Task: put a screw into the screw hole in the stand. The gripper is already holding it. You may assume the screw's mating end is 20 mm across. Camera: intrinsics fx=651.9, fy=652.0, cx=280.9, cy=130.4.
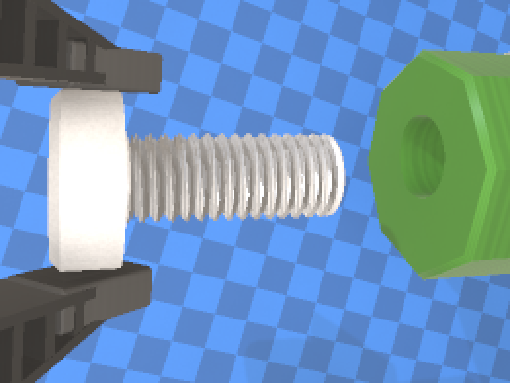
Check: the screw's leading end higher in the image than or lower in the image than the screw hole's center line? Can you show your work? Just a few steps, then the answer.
Leading end at (329, 174), screw hole at (420, 156)
Gap along the axis ≈ 22.7 mm
Pushed straight in, it lands at (413, 173)
Its miss has a component of 16.8 px toward the bottom of the picture
Scale that way ≈ 4.04 px/mm
Offset = 16.8 / 4.04 = 4.2 mm
Final answer: lower
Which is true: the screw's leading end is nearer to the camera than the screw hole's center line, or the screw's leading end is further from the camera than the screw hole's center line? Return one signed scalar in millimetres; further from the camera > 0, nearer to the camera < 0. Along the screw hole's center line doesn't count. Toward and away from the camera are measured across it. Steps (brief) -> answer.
Leading end at (329, 174), screw hole at (420, 156)
Gap along the axis ≈ 22.7 mm
Pushed straight in, it lands at (413, 173)
Its miss has a component of 8.0 px further from the camera
Scale that way ≈ 2.13 px/mm
Offset = 8.0 / 2.13 = 3.8 mm
Final answer: 3.8
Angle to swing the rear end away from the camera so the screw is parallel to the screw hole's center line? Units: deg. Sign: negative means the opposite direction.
-2
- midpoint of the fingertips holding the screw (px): (129, 176)
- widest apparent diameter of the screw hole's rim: 83 px
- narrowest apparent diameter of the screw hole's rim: 44 px
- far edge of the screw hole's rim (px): (399, 157)
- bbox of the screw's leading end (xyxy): [316, 137, 344, 213]
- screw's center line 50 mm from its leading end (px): (113, 178)
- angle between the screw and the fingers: 41 degrees
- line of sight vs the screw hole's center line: 59 degrees
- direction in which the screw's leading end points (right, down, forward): [0.95, 0.01, 0.31]
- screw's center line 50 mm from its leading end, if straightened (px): (114, 178)
